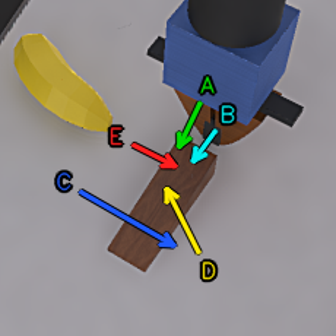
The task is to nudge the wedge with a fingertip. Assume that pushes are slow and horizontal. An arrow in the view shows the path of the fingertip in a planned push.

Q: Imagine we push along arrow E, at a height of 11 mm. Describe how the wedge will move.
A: It slides, and turns clockwise by about 25° (seen from above).

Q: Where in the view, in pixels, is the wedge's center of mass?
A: (171, 192)

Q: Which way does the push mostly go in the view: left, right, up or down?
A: right

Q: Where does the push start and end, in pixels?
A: From (133, 145) to (175, 165)
